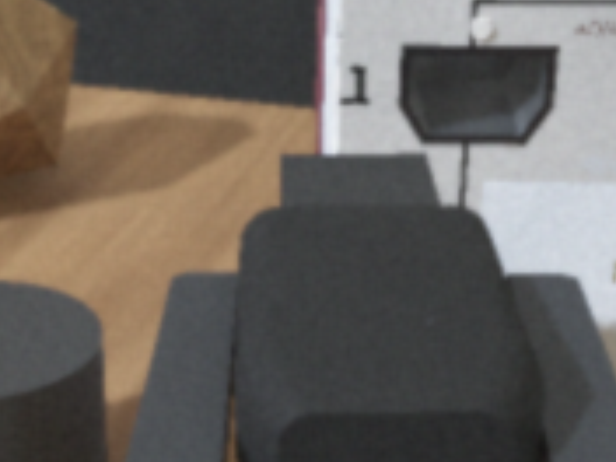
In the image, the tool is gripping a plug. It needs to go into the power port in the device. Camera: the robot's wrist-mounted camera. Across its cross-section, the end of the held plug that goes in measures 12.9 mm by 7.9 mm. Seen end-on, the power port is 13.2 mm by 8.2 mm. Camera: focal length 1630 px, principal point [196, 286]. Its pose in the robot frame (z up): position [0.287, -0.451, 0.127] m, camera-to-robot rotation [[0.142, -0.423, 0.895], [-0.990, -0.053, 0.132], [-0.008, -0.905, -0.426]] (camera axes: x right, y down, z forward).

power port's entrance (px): [476, 95]
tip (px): [352, 194]
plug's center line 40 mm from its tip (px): [383, 394]
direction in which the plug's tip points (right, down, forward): [0.04, -0.39, 0.92]
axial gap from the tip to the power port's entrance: 18.9 mm
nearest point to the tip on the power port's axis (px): [495, 164]
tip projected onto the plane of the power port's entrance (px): [348, 124]
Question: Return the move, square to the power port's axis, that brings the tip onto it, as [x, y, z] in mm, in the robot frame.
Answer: [1.0, -12.5, 3.1]
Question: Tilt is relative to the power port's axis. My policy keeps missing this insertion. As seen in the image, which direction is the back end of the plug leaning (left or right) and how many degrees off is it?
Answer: Right, 2 degrees
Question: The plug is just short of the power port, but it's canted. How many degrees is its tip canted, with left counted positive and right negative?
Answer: +2°
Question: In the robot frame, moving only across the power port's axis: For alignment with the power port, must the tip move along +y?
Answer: no
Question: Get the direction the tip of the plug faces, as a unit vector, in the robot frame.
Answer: [0.99, 0.11, -0.04]
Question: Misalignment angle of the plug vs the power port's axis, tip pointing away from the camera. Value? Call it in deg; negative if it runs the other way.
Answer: 2
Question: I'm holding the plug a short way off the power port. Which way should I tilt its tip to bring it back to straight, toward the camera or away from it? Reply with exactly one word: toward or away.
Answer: toward
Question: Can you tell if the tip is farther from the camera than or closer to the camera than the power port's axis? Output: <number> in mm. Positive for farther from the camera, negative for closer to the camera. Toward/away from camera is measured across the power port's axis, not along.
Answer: 0.6
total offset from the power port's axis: 12.9 mm
